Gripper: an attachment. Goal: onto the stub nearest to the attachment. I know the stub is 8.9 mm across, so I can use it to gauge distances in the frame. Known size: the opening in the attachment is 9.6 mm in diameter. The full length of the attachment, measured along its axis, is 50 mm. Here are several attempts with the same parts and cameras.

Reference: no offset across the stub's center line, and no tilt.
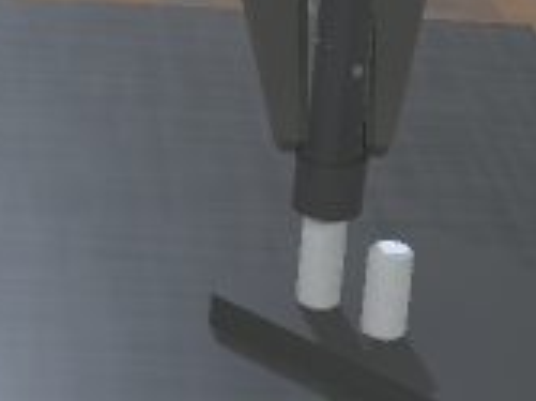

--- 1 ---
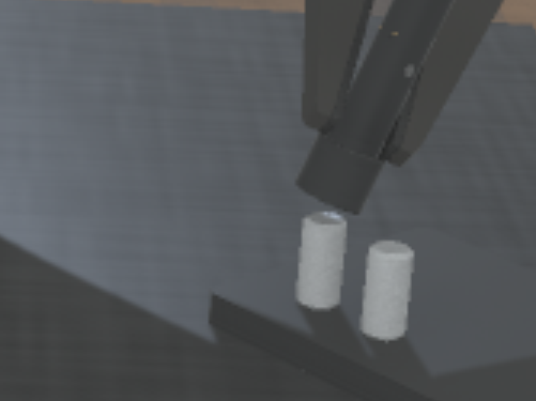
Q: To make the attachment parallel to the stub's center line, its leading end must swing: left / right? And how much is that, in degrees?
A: Right, 20°
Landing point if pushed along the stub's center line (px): x=324, y=221
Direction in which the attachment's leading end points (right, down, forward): [-0.42, 0.90, 0.14]
